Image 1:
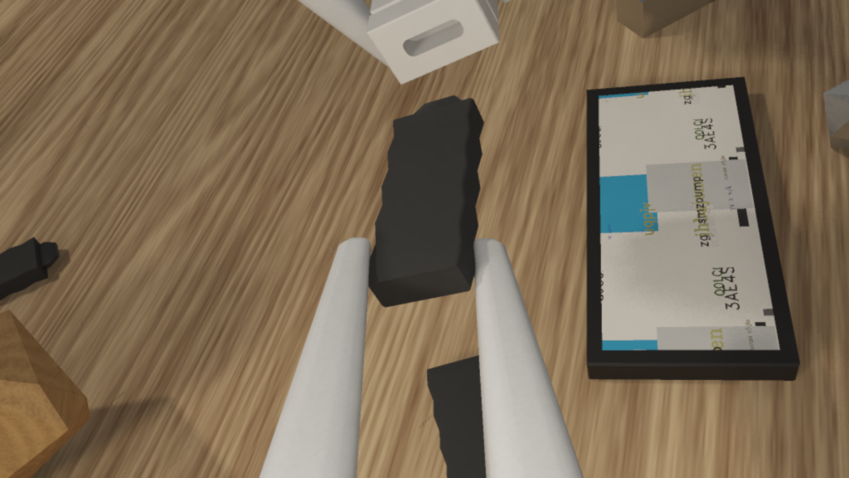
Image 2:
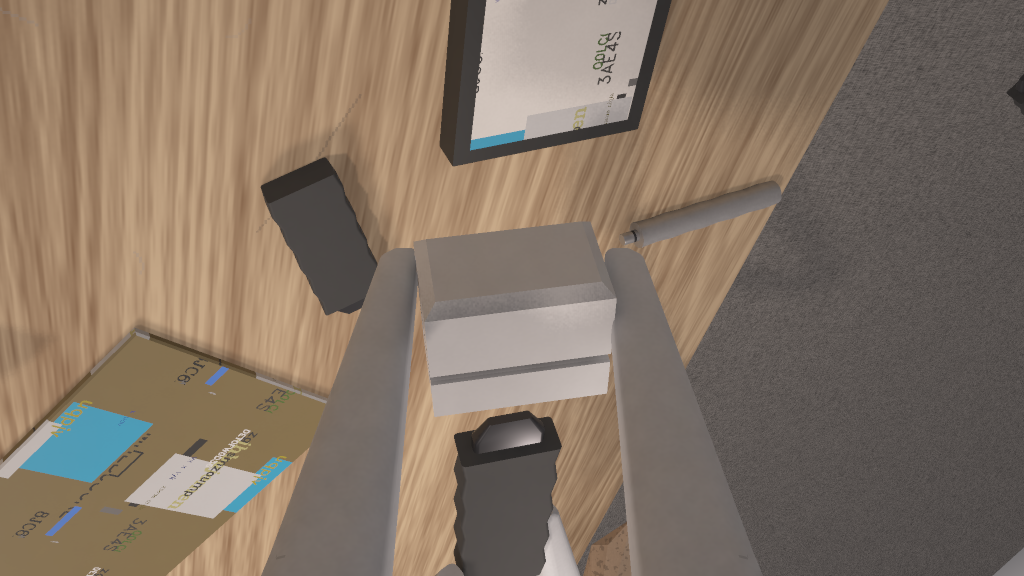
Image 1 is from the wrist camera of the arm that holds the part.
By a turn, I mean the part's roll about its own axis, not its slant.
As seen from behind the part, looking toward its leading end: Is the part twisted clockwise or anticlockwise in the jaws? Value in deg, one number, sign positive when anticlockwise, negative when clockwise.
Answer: 23
